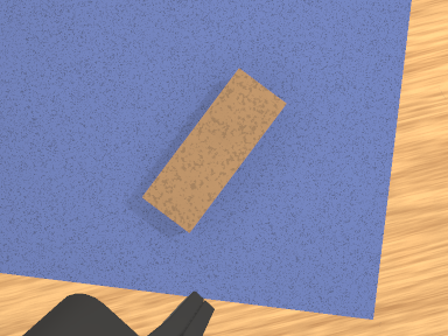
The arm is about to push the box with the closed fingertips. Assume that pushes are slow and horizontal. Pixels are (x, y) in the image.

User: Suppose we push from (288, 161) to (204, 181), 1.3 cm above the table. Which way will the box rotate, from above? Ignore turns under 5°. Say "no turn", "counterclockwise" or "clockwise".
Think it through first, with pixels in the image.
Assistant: In the image, it goes mostly left.
The center of mass is at (215, 150).
The push's line passes below the center of mass.
Pushing left, below the center of mass, turns it clockwise.
Answer: clockwise
